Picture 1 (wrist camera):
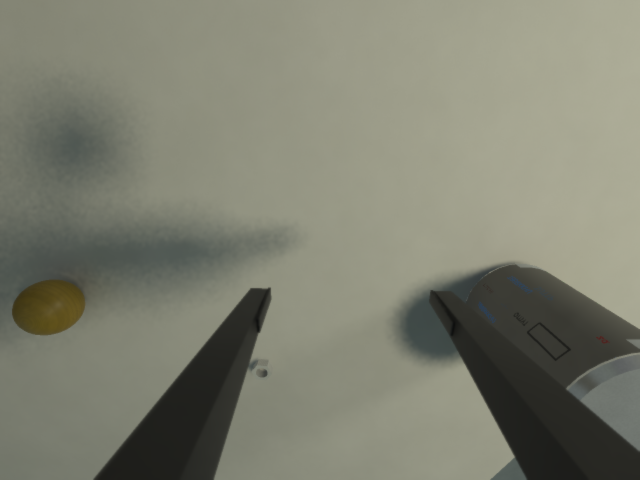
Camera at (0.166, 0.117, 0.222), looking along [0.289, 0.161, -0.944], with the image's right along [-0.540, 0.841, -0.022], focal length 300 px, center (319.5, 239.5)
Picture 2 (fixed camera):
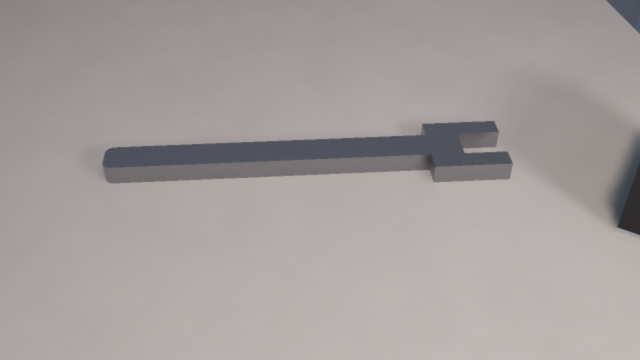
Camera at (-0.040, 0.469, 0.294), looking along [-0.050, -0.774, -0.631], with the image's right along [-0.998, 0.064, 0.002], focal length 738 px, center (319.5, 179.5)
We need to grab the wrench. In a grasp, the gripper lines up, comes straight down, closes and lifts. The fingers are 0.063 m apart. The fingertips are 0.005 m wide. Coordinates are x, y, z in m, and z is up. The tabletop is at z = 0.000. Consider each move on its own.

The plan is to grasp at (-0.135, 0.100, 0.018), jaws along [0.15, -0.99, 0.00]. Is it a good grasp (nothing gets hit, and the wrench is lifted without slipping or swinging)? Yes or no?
No

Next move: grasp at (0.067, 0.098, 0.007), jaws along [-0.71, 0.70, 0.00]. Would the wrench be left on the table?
Yes.
